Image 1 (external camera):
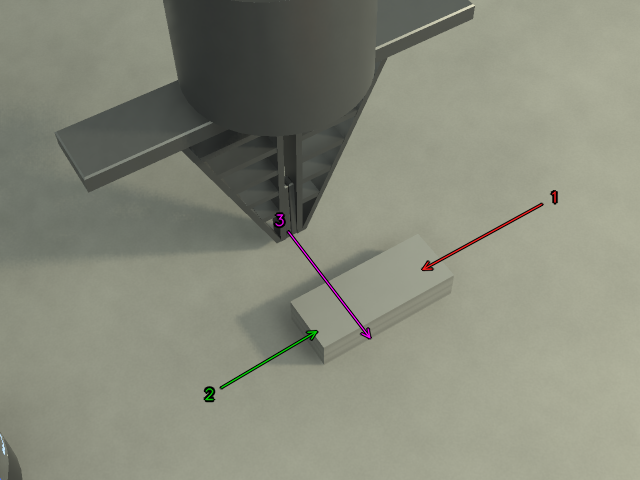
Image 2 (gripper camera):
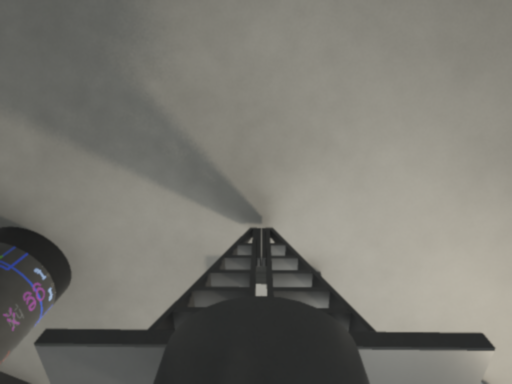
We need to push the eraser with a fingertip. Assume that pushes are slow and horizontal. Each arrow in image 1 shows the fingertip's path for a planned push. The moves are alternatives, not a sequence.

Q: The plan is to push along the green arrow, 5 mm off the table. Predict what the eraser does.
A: It slides along with almost no turn.

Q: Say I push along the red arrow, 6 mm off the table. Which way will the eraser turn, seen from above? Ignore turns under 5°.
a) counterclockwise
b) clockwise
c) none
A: c
